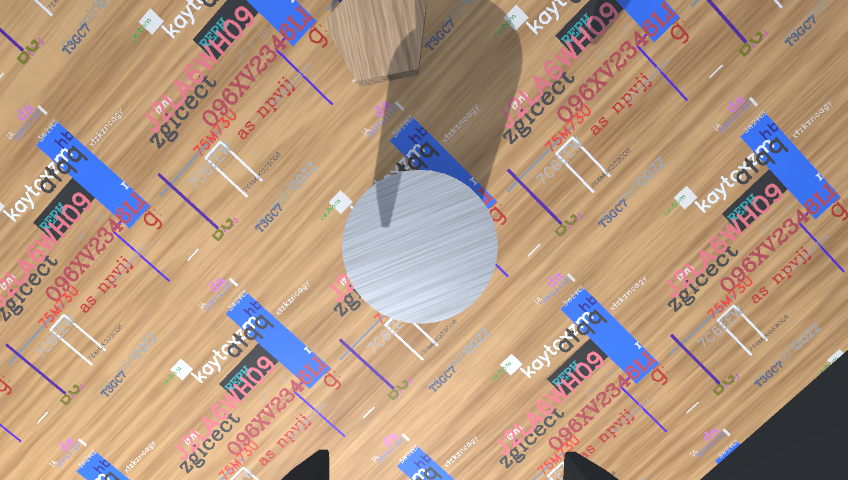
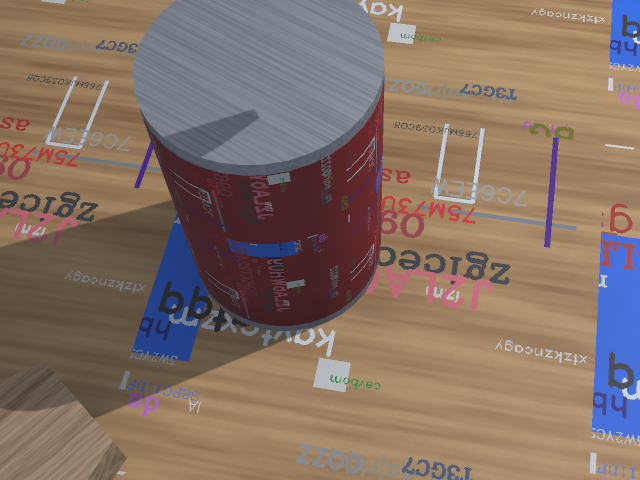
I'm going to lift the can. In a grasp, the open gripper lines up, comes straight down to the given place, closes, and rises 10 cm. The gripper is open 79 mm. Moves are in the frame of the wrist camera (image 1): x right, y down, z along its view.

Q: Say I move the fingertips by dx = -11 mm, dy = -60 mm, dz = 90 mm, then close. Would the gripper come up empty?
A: No.

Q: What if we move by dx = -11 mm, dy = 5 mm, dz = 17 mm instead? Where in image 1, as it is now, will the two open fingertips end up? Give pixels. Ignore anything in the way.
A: [307, 456] and [519, 457]

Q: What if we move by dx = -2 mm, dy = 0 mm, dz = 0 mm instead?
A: [323, 464] and [557, 466]

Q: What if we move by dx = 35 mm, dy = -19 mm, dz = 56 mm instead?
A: [430, 364] and [604, 366]

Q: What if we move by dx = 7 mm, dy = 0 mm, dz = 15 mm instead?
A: [356, 445] and [570, 446]
